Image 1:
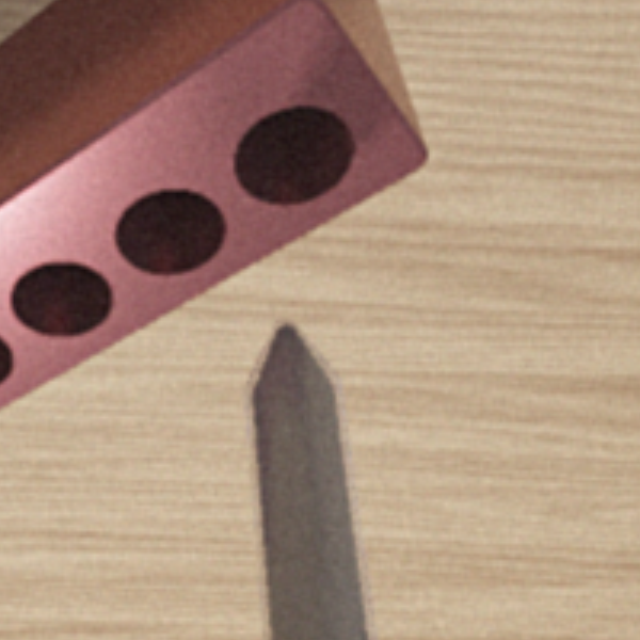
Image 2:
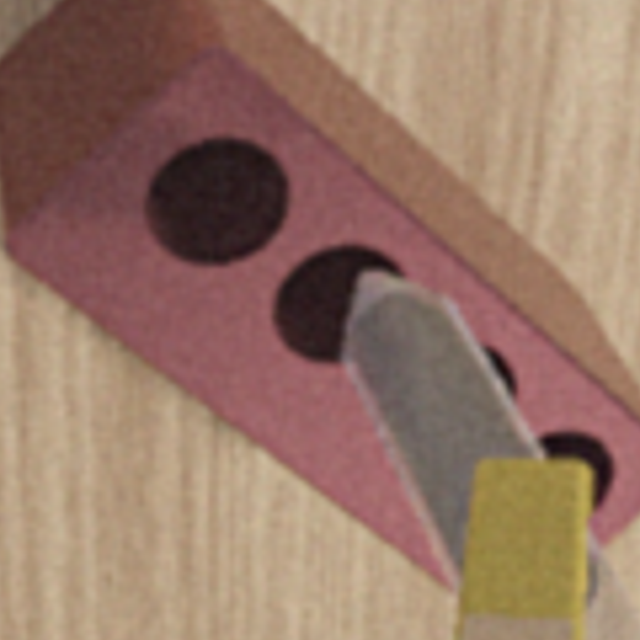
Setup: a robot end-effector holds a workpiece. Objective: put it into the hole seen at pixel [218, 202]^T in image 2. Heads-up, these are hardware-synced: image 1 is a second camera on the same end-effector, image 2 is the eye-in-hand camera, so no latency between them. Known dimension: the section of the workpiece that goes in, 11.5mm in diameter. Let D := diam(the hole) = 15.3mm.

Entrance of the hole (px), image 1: (293,157)
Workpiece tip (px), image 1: (285,325)
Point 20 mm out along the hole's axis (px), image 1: (315,261)
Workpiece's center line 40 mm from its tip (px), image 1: (315,608)
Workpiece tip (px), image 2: (372,283)
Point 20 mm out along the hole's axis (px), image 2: (251,300)
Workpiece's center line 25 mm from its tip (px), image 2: (453,434)
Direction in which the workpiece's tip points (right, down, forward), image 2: [-0.36, -0.42, 0.84]
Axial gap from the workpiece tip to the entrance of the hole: 18.2 mm
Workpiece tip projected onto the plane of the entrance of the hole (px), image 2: (333,197)
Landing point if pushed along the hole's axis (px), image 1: (268,232)
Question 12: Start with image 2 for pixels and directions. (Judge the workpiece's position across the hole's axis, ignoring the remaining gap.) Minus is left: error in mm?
11.3 mm
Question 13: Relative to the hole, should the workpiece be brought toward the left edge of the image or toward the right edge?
It should be brought toward the left edge.
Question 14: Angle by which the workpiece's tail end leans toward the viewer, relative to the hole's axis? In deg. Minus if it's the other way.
-2.8
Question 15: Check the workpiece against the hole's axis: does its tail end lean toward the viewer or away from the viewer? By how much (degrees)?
Away, 2.8°
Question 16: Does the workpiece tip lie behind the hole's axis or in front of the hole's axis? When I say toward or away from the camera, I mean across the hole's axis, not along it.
Behind
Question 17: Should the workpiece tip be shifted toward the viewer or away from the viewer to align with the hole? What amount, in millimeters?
Toward, 4.5 mm
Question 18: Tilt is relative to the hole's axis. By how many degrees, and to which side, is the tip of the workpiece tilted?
2.8° to the left
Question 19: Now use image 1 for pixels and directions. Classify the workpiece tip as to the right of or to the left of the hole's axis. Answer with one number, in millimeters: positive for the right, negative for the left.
-4.9
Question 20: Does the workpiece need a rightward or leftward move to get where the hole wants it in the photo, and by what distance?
Rightward, 4.9 mm
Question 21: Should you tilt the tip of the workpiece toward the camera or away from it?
away
